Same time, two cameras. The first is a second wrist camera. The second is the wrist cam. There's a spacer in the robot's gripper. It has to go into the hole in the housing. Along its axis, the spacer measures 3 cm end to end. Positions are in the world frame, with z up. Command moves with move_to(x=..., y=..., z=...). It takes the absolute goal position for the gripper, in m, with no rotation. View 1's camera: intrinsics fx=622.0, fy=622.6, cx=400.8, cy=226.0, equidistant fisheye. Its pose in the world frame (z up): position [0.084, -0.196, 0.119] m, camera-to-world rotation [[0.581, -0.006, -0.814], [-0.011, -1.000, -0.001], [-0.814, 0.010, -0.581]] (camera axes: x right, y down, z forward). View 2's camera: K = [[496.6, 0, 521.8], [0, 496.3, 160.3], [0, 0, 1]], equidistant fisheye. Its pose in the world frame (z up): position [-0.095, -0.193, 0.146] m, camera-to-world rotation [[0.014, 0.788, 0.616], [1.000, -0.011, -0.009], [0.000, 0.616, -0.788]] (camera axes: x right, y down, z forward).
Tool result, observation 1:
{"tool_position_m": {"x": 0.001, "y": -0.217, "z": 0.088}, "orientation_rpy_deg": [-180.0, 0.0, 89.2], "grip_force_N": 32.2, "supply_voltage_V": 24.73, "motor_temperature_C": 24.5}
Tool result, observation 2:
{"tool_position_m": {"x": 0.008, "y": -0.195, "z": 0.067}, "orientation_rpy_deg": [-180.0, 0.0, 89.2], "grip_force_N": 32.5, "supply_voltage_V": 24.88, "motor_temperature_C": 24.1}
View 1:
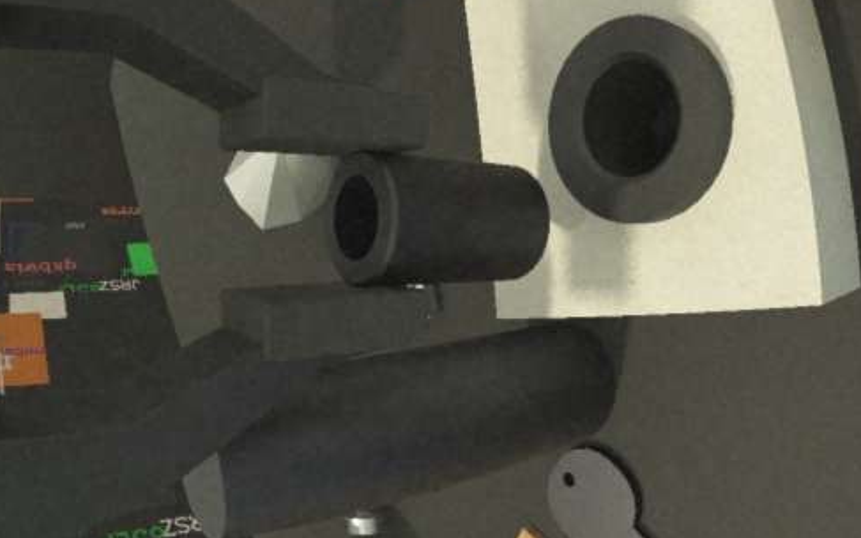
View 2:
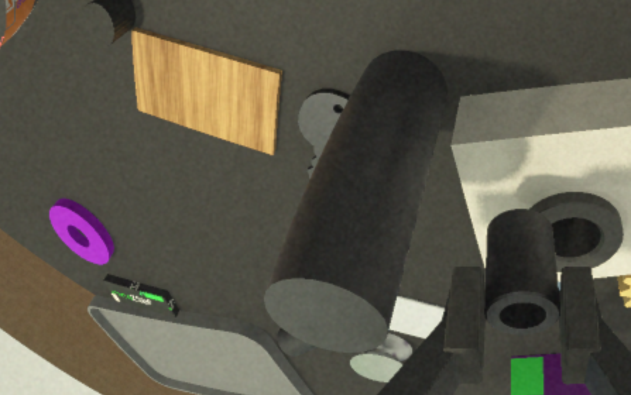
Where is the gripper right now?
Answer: {"x": 0.008, "y": -0.195, "z": 0.067}
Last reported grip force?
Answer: 32.5 N
